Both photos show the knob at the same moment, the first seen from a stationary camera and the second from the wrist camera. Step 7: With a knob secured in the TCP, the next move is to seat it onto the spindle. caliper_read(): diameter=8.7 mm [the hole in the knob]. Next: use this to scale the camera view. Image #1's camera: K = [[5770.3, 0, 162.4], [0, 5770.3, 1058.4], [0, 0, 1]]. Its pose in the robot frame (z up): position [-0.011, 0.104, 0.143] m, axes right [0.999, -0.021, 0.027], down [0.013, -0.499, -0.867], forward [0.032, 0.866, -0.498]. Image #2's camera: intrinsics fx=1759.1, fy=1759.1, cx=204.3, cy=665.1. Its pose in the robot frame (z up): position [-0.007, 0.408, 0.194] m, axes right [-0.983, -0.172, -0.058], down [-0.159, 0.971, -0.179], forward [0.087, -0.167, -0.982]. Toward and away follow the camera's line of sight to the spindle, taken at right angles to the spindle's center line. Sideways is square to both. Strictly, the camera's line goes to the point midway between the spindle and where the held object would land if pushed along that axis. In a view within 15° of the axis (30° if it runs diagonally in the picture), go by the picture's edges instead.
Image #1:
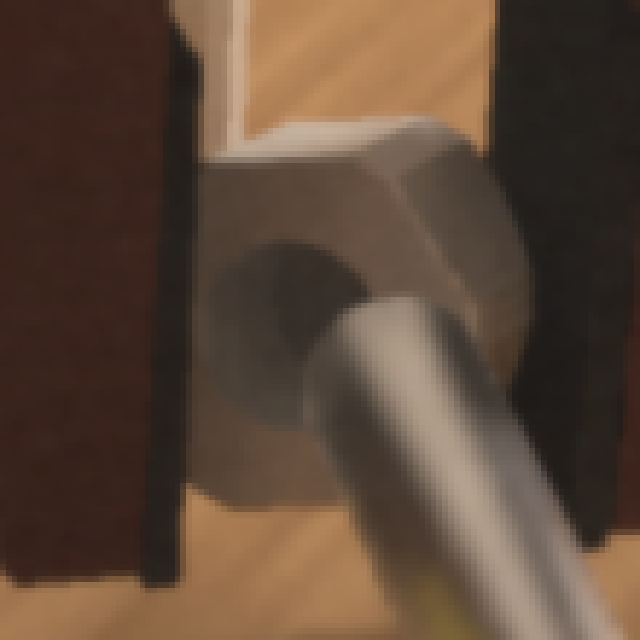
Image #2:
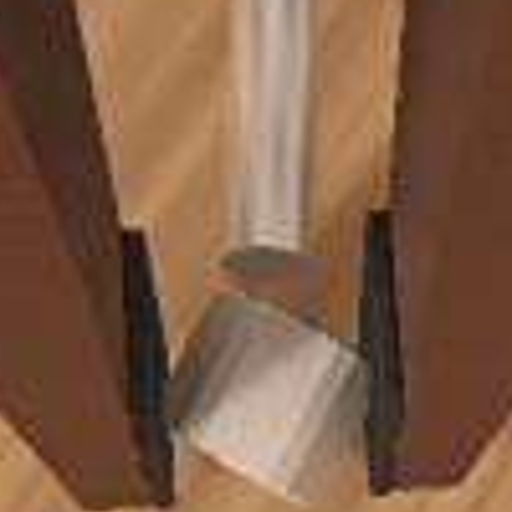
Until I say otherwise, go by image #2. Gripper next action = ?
Swing the knob's rear end 26 deg to the right and 14 deg nearer to the camera, pivoting on its leading end. Move the knob 4 mm to the left. Then slide it straight on.
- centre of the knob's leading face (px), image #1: (290, 336)
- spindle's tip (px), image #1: (393, 384)
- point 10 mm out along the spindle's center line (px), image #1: (353, 299)
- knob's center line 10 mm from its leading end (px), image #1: (349, 302)
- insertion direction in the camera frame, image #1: [0.15, 0.50, -0.86]
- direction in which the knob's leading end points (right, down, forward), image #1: [-0.30, 0.27, -0.91]
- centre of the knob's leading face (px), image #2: (301, 331)
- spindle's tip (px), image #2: (265, 265)
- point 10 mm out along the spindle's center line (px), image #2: (260, 367)
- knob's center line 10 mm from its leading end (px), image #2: (250, 427)
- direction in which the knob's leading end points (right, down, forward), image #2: [0.47, -0.88, -0.08]
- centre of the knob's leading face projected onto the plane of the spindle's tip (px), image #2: (304, 266)
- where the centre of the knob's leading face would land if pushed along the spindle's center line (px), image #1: (313, 390)
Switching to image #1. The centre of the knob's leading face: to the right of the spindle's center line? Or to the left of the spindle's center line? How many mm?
left, 3 mm
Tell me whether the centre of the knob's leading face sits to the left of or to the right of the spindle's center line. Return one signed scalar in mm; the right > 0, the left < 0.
-3
